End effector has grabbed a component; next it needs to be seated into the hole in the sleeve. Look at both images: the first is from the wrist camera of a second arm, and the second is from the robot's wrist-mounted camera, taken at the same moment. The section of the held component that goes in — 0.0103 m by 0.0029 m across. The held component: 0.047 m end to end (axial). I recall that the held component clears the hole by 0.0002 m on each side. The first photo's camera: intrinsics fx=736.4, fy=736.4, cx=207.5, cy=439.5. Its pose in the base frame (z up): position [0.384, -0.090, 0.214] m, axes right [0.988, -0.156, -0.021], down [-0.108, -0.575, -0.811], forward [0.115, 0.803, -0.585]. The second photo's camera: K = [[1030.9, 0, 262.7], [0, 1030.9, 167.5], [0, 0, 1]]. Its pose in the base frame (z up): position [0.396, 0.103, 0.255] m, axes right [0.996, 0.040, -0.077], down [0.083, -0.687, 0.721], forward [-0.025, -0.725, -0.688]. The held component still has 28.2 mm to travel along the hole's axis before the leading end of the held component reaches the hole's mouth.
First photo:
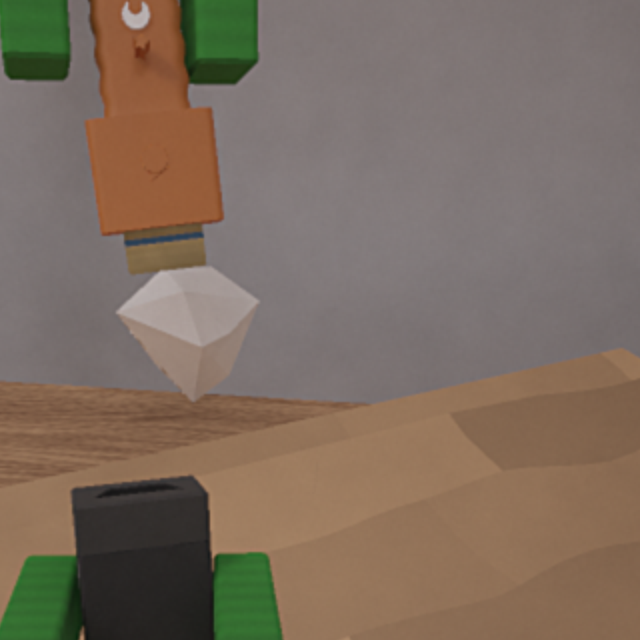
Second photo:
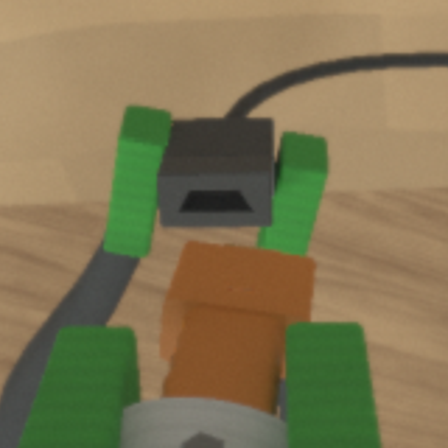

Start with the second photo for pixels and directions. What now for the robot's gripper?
Tilt the component's back end 4.1° right, pivoting on its tip. Twist it 7.4° counterclockwise, as seen from its back end. Move the component 6 mm left and 6 mm away from the camera. Then guide it straight in.
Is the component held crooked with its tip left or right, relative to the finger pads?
right
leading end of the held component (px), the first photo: (167, 270)
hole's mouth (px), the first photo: (137, 489)
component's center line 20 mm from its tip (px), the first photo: (147, 110)
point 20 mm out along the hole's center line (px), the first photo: (127, 338)
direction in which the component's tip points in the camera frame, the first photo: [0.12, 0.97, 0.23]
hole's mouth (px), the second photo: (214, 201)
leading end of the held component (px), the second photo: (251, 256)
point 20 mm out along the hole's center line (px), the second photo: (205, 264)
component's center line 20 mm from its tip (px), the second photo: (232, 345)
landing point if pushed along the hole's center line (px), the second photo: (258, 167)
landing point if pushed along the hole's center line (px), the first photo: (179, 474)
